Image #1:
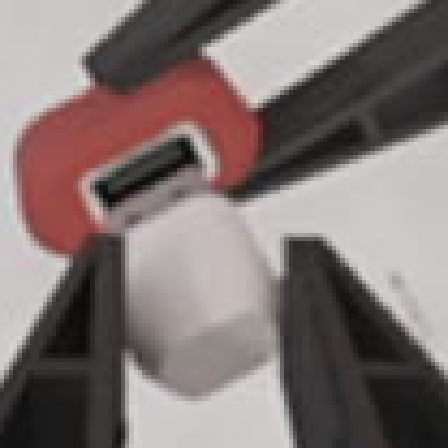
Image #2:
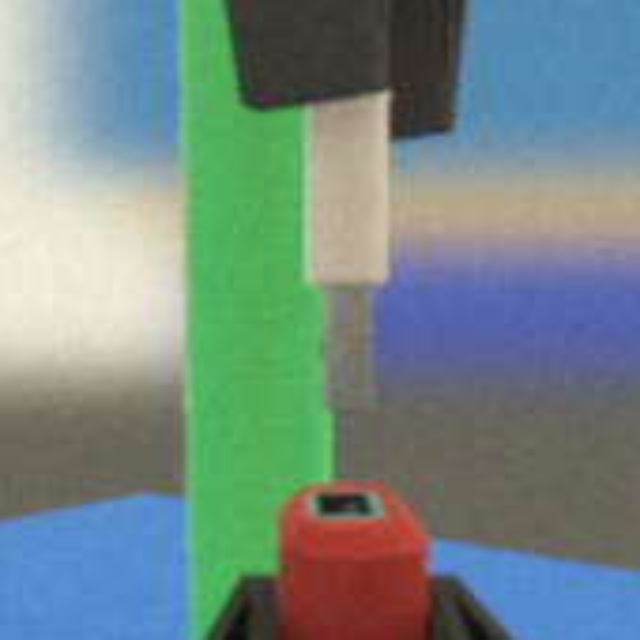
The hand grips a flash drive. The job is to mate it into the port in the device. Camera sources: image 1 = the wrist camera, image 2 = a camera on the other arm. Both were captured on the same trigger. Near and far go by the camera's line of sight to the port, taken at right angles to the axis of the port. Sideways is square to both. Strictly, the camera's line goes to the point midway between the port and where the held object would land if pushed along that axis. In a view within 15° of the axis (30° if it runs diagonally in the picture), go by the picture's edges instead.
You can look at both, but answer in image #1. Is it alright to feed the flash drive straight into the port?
Yes. It's lined up and straight, so slide it straight in.
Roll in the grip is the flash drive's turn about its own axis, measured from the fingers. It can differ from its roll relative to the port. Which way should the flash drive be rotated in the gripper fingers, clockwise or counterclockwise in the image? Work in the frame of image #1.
Clockwise
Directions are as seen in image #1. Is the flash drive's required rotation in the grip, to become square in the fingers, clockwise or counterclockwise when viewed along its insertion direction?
Clockwise
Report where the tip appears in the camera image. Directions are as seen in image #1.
(158, 206)
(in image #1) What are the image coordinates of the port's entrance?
(148, 176)
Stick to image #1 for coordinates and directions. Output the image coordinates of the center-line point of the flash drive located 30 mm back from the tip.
(205, 320)
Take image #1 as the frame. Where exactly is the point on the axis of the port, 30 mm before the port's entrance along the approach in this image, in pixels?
(190, 275)
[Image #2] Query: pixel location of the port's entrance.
(343, 504)
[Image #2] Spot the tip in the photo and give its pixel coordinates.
(344, 406)
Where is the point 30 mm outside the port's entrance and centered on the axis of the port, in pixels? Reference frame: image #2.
(345, 202)
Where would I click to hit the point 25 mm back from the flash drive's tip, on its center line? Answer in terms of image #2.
(345, 151)
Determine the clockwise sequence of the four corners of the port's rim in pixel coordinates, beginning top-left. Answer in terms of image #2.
(315, 493), (365, 493), (374, 517), (319, 517)
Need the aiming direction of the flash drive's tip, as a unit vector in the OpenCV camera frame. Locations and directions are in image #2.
[0.00, 0.99, 0.10]
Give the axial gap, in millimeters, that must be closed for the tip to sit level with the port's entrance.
9.9 mm
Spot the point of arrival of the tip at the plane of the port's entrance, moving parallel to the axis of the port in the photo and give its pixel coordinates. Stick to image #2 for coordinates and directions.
(343, 504)
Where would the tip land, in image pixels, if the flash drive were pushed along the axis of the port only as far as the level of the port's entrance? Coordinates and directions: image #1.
(146, 178)
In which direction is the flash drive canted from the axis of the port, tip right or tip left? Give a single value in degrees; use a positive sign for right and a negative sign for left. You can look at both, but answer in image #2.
0.0
